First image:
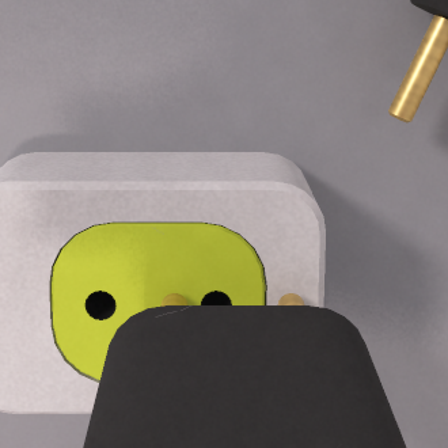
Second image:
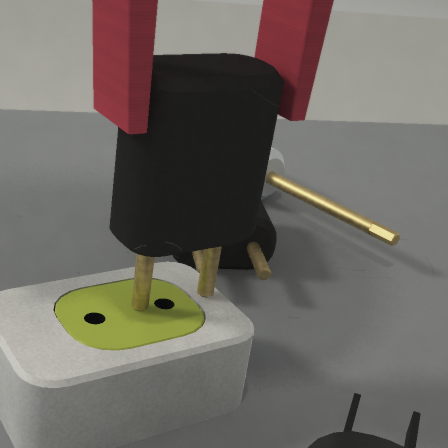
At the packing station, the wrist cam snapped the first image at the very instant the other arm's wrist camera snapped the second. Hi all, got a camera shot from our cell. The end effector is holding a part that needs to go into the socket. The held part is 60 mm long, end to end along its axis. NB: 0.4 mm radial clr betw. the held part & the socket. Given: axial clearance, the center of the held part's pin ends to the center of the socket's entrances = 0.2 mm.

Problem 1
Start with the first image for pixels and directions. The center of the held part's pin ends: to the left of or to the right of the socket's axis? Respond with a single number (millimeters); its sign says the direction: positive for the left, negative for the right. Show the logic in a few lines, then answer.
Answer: Tip at [232, 304], socket at [158, 305]
Gap along the axis ≈ 0.2 mm
Pushed straight in, it lands at [232, 303]
Its miss has a component of 74.1 px to the right
Scale that way ≈ 6.09 px/mm
Offset = 74.1 / 6.09 = 12.2 mm
Answer: -12.2
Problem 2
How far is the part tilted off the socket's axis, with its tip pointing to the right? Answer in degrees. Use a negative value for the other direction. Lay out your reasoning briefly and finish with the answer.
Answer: Tip at [232, 304]
30 mm back along its center line: [239, 410]
If it were straight, that would be at [240, 402]
The difference has a component of 0.1 px to the left
At about 7.93 px/mm, that's 0.1 / 7.93 = 0.0 mm
Its back end leans asin(0.0 / 30) = 0° that way
Answer: 0
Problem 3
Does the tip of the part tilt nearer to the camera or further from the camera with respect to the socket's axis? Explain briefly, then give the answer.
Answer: If it were straight, the part would be seen about 24° from end-on
It's seen about 26° from end-on
Its back end leans 26 - 24 = 2° further from the camera, so its tip points nearer to the camera
Answer: Nearer
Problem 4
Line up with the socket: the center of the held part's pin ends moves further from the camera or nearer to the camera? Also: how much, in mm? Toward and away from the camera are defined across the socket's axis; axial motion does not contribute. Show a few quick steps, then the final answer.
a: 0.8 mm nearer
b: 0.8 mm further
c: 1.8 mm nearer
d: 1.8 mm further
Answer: The first image: tip at [232, 304], socket at [158, 305]
The second image: tip at [173, 300], socket at [130, 310]
Let g be the gap along the axis, d the offset away from the first image's camera, and s the offset to the right in the first image
s ≈ 12.2 mm
In the first image it looks -1.9 mm out along the axis: 0.41 g + 0.91 d - 0.1 s = -1.9
In the second image it looks 3.5 mm out along the axis: 0.85 g - 0.47 d + 0.24 s = 3.5
Solving: g = 0.2 mm, d = -0.8 mm
Answer: b
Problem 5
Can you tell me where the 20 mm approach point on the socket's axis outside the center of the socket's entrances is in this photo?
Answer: [149, 364]
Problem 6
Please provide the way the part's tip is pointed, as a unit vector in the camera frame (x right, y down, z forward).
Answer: [0.00, -0.22, 0.97]
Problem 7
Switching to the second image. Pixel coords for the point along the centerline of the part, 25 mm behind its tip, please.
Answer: [185, 212]
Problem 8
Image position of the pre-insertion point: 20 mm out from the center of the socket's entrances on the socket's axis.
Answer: [136, 237]
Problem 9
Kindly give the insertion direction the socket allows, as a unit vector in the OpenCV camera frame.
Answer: [-0.10, 0.88, 0.47]
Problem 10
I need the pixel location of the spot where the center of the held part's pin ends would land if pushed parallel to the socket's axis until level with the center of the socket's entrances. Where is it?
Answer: [172, 301]
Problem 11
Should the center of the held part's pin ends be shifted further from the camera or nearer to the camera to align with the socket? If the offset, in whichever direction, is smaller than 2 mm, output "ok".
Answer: Nearer
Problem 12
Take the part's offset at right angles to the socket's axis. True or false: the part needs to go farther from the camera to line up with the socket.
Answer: False
